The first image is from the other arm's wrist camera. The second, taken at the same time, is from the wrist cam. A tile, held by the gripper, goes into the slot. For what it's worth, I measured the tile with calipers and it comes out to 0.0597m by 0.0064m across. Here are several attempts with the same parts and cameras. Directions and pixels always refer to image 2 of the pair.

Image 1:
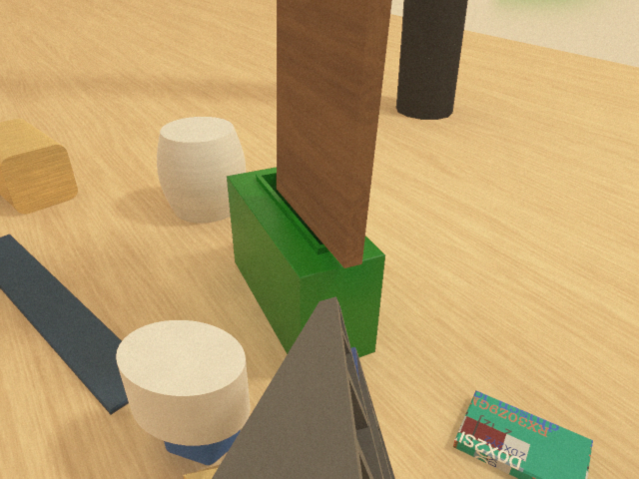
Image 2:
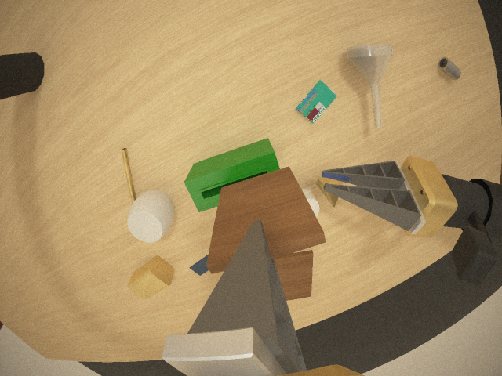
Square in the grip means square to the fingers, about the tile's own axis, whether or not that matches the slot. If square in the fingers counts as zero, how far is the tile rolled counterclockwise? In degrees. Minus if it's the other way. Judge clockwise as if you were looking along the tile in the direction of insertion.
0
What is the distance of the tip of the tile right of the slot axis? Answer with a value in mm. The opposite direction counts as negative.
19
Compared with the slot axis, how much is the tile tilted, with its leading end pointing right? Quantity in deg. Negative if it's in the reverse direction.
1
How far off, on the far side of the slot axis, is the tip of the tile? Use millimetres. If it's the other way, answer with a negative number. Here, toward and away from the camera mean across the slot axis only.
-5
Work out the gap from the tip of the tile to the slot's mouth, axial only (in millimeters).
3 mm

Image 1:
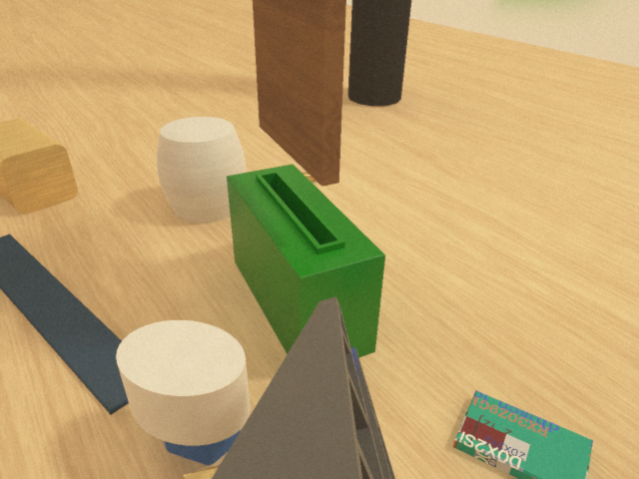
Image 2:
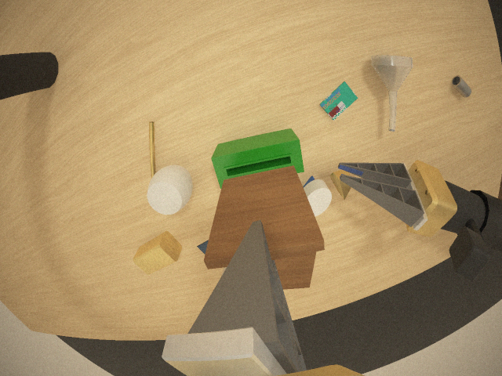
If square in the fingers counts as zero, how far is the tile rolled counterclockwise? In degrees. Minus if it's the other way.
-6
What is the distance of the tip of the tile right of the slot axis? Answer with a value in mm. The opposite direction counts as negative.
0
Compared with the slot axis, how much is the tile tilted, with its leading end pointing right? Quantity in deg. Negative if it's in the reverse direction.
0
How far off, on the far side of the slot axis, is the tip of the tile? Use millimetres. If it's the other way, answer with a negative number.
0
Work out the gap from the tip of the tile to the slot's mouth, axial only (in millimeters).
22 mm

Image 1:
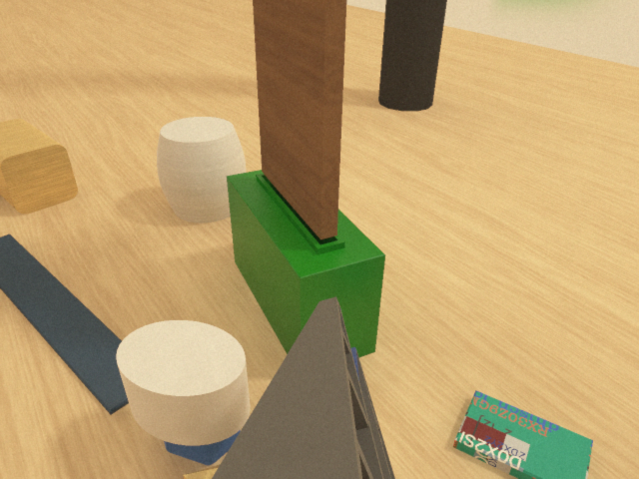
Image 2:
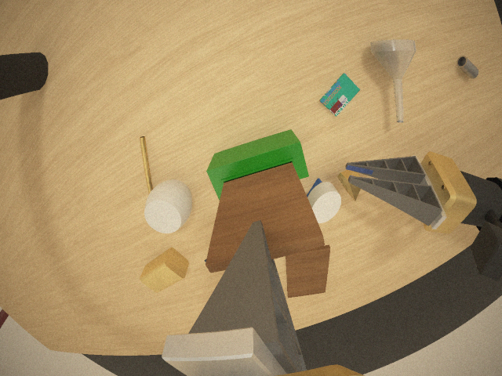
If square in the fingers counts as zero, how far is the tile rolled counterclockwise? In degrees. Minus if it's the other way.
0
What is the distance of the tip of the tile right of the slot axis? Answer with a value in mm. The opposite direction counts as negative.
0
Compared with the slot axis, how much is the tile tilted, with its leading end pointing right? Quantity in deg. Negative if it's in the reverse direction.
0
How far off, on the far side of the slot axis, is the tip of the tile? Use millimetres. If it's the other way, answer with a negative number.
0
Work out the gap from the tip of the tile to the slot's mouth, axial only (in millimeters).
2 mm

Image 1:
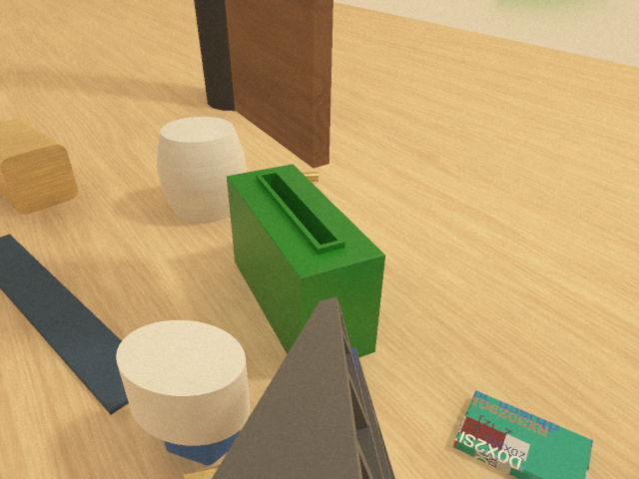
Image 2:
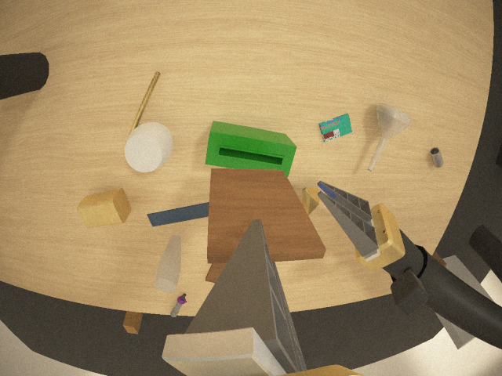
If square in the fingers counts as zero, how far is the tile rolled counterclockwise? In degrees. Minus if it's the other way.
-23
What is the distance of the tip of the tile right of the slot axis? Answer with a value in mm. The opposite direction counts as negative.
-6
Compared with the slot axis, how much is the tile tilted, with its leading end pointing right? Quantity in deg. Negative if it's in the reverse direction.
-1
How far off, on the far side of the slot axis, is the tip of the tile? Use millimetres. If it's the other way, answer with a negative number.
2
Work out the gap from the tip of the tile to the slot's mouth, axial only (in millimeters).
28 mm

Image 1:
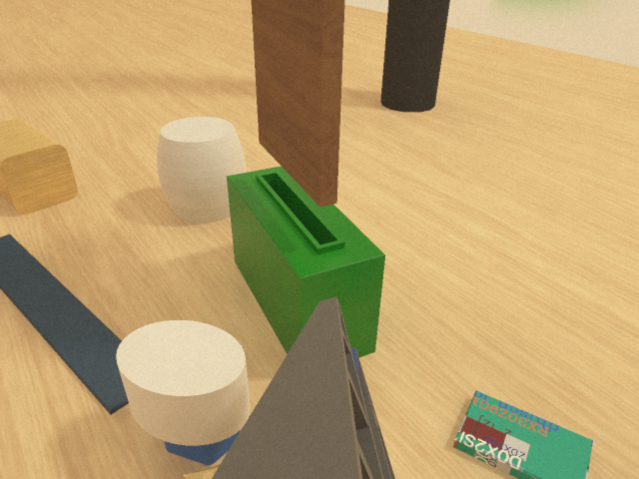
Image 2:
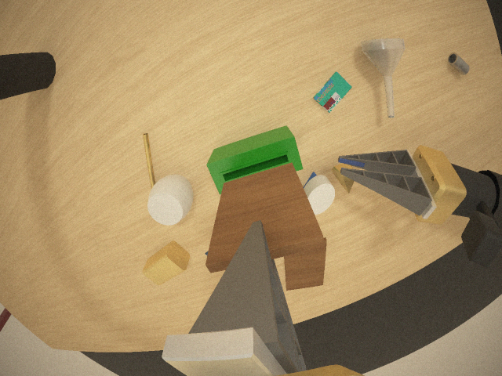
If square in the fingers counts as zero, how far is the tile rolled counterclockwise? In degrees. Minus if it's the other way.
0
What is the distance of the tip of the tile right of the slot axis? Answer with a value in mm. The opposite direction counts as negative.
2
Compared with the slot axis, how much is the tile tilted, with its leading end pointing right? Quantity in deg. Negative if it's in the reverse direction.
0
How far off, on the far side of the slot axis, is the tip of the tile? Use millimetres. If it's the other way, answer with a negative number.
1
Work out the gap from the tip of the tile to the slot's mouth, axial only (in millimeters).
16 mm

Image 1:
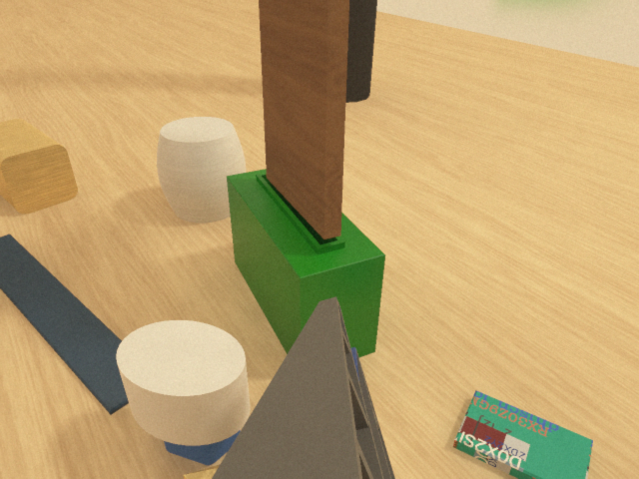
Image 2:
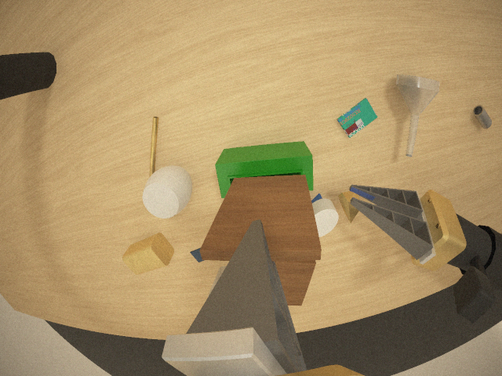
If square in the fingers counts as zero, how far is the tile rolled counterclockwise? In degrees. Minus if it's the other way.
-12
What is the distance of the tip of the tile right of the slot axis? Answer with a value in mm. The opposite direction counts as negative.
4
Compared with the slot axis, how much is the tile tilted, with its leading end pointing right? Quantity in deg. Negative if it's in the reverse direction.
4
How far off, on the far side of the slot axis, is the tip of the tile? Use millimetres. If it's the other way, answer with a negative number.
0
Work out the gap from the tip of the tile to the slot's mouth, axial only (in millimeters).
2 mm
